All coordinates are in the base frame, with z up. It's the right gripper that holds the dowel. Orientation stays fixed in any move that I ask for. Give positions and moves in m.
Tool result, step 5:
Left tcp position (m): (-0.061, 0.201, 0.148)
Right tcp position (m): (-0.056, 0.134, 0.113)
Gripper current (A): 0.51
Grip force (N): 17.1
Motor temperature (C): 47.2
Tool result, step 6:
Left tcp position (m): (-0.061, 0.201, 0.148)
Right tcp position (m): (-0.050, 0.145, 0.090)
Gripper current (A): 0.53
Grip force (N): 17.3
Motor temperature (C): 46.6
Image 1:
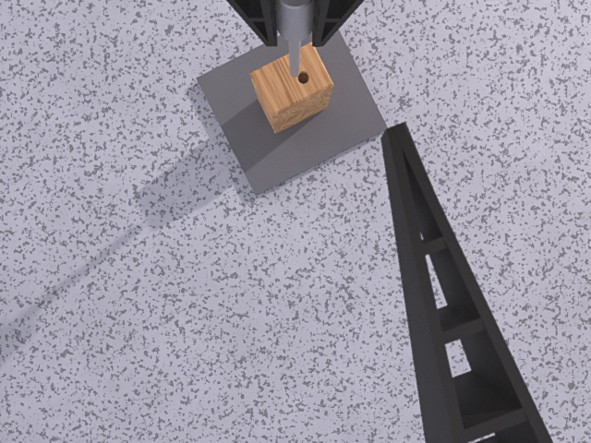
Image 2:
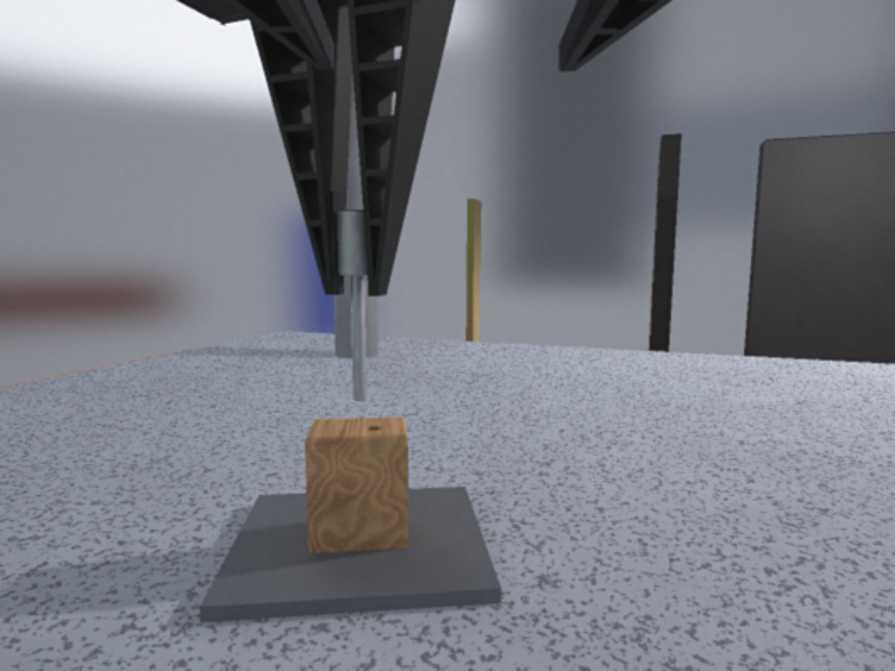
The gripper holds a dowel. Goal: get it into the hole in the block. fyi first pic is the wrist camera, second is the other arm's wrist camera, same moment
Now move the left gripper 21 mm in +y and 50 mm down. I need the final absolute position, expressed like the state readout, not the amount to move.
(-0.061, 0.222, 0.098)
